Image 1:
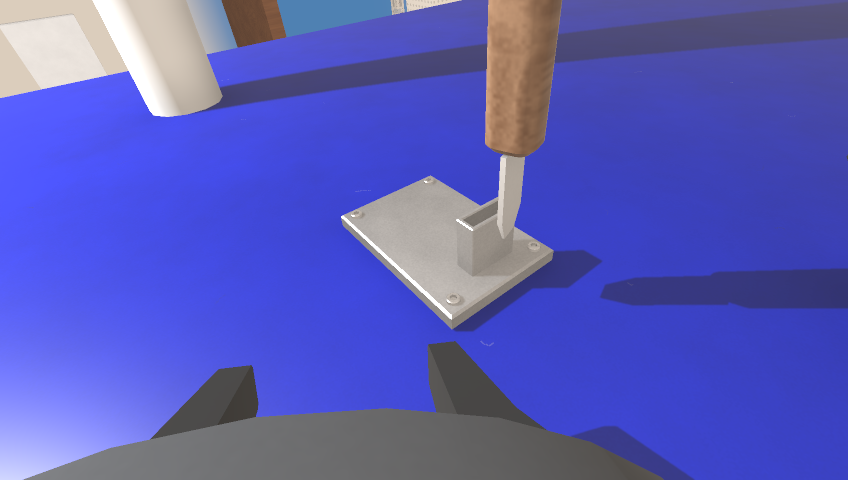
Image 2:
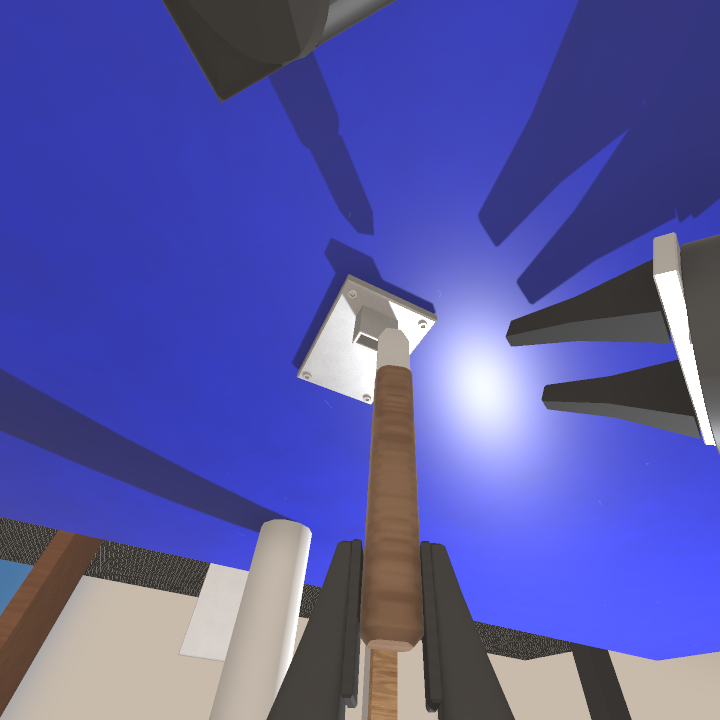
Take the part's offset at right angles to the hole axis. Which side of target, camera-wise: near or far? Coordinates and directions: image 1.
Near.

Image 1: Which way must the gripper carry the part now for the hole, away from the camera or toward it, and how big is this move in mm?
Away from the camera, 11 mm.

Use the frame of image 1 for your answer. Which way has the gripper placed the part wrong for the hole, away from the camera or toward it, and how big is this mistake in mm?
Toward the camera, 11 mm.

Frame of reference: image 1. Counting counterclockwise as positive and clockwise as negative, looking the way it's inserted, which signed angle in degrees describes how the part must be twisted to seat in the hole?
-19°

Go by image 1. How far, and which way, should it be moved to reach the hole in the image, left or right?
7 mm left

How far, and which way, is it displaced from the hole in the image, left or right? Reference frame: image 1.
7 mm right

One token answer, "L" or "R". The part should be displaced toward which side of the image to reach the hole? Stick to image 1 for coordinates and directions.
L

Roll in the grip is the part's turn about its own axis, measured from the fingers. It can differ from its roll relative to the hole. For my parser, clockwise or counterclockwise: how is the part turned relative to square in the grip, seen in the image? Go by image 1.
clockwise

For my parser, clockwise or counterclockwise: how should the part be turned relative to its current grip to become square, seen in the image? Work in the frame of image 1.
counterclockwise
